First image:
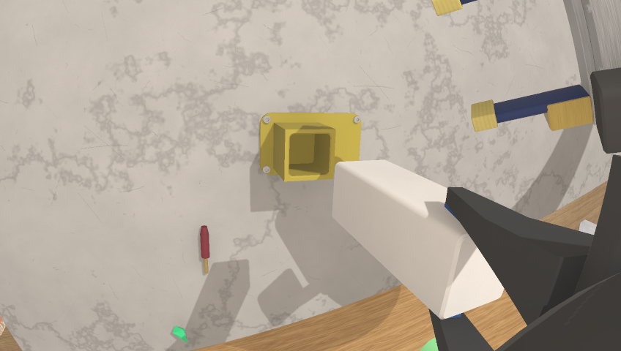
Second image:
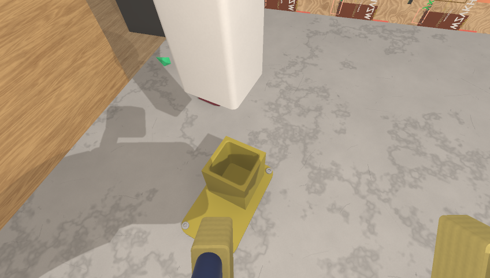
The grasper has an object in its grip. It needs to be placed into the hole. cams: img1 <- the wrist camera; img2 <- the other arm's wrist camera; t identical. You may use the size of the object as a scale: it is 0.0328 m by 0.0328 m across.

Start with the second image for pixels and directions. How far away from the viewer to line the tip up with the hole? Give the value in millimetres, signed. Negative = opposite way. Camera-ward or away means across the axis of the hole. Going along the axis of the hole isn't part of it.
0.9
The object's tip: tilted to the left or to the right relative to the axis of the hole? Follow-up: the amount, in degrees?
Right, 1°
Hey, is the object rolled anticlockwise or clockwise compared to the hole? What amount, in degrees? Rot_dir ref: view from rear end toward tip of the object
0°
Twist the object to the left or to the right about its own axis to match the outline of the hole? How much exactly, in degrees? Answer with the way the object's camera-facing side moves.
0°
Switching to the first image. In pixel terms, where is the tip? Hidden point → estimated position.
[359, 188]
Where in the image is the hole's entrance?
[310, 155]
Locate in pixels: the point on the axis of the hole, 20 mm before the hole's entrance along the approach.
[318, 161]
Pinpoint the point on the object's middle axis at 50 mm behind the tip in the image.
[410, 222]
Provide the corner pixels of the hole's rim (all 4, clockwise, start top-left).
[290, 134], [331, 134], [329, 174], [289, 176]
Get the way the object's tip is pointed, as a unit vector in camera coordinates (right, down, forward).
[-0.33, -0.27, 0.91]
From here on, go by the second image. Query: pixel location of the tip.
[224, 82]
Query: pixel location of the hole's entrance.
[234, 161]
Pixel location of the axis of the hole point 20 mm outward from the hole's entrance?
[232, 148]
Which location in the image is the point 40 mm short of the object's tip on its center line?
[213, 6]
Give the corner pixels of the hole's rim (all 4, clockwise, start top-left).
[227, 140], [260, 154], [242, 185], [207, 169]
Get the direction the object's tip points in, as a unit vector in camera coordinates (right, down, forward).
[0.04, 0.56, 0.83]
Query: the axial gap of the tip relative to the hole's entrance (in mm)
87.6 mm
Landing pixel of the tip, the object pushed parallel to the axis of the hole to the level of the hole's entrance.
[233, 162]
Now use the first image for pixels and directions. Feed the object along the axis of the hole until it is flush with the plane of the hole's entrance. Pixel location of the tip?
[311, 155]
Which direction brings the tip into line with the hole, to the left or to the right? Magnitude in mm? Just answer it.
Left, 1.0 mm
